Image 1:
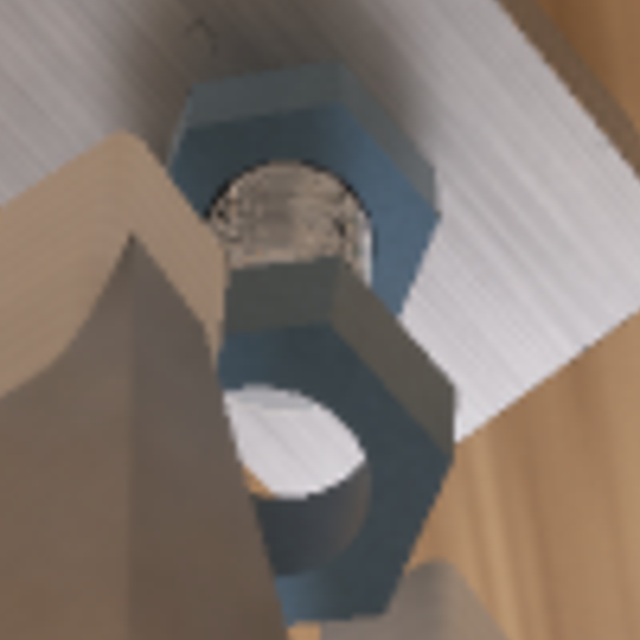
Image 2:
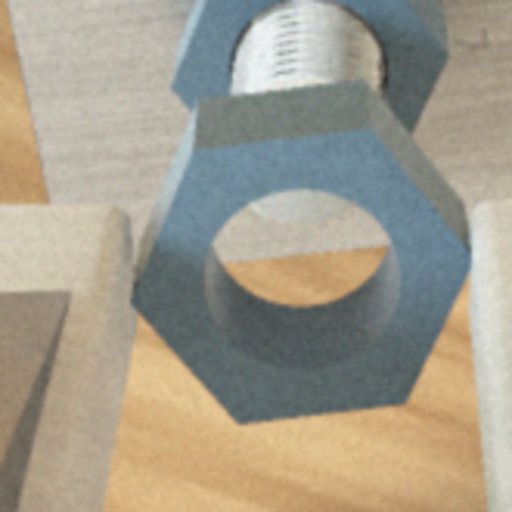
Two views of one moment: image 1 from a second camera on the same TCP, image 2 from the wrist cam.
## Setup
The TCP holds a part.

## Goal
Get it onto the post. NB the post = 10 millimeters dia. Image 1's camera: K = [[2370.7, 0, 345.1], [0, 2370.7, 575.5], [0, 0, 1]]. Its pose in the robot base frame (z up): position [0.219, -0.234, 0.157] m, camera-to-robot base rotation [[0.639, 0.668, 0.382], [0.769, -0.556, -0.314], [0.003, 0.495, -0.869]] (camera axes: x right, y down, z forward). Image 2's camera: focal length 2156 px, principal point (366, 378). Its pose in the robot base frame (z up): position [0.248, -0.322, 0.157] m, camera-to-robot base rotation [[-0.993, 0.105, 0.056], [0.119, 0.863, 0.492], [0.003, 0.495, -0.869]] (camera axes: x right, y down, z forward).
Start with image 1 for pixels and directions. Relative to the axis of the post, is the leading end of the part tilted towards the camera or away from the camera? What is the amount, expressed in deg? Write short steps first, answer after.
Leading end at (279, 407)
10 mm back along its center line: (260, 499)
If it were straight, that would be at (275, 498)
The difference has a component of 2.1 px away from the camera
At about 18.51 px/mm, that's 2.1 / 18.51 = 0.1 mm
Its tail end leans asin(0.1 / 10) = 1° that way, so its leading end points towards the camera
Final answer: Towards, 1 degree
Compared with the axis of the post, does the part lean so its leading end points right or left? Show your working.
Leading end at (279, 407)
10 mm back along its center line: (260, 499)
If it were straight, that would be at (275, 498)
The difference has a component of 14.5 px left
At about 20.94 px/mm, that's 14.5 / 20.94 = 0.7 mm
Its tail end leans asin(0.7 / 10) = 4° that way, so its leading end points right
Final answer: Right
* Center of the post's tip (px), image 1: (283, 335)
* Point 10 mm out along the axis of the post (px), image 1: (279, 415)
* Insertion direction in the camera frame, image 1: [0.00, -0.49, 0.87]
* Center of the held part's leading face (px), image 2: (301, 221)
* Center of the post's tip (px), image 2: (304, 156)
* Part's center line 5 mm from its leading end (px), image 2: (301, 256)
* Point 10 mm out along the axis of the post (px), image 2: (300, 228)
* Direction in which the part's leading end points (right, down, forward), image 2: [-0.03, -0.44, 0.90]
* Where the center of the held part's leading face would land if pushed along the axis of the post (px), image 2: (304, 156)
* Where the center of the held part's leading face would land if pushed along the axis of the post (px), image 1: (283, 335)
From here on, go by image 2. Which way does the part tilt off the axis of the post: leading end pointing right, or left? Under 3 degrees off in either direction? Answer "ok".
ok
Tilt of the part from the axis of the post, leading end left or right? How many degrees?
Left, 2 degrees
